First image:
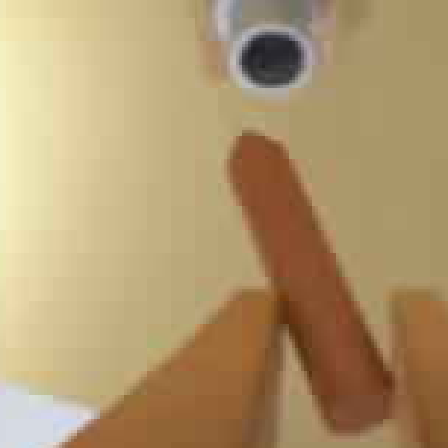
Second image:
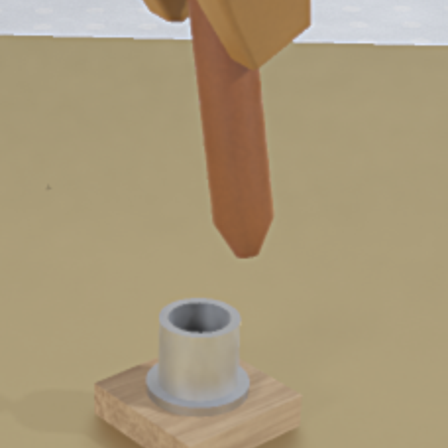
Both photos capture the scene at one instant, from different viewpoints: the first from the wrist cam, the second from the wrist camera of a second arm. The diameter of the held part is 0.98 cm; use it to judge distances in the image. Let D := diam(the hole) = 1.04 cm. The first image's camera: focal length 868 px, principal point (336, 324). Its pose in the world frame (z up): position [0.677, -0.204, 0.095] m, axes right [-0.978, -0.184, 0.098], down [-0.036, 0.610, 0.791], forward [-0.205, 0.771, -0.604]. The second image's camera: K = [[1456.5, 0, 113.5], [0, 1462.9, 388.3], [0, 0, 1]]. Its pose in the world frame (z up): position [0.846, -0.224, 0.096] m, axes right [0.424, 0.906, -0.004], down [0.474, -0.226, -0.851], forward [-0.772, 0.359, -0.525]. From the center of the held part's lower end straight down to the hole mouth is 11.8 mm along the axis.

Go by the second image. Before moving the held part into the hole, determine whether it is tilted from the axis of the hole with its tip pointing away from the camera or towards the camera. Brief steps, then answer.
If it were straight, the held part would be seen about 64° from end-on
It's seen about 74° from end-on
Its rear end leans 74 - 64 = 10° away from the camera, so its tip points towards the camera
=> Towards
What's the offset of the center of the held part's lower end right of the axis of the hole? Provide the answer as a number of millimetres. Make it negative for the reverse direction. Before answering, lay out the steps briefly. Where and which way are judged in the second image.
Tip at (247, 254), hole at (199, 317)
Gap along the axis ≈ 11.8 mm
Pushed straight in, it lands at (244, 319)
Its miss has a component of 44.6 px right
Scale that way ≈ 6.07 px/mm
Offset = 44.6 / 6.07 = 7.3 mm
=> 7.3
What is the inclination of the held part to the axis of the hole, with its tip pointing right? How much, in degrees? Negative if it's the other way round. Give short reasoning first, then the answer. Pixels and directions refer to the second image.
Tip at (247, 254)
30 mm back along its center line: (227, 66)
If it were straight, that would be at (256, 74)
The difference has a component of 29.2 px left
At about 6.61 px/mm, that's 29.2 / 6.61 = 4.4 mm
Its rear end leans asin(4.4 / 30) = 8° that way, so its tip points right
=> 8
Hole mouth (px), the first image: (272, 61)
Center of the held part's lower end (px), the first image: (247, 140)
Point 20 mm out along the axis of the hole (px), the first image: (279, 146)
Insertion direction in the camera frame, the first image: [-0.10, -0.79, 0.60]
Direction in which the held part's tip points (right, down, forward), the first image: [-0.33, -0.76, 0.57]
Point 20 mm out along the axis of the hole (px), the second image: (203, 206)
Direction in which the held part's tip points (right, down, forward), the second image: [0.14, 0.93, 0.35]
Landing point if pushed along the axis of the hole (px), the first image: (244, 91)
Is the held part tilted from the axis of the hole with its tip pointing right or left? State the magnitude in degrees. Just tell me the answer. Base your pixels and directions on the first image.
Left, 14 deg
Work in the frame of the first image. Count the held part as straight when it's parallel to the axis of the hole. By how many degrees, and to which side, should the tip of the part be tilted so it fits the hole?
14° to the right
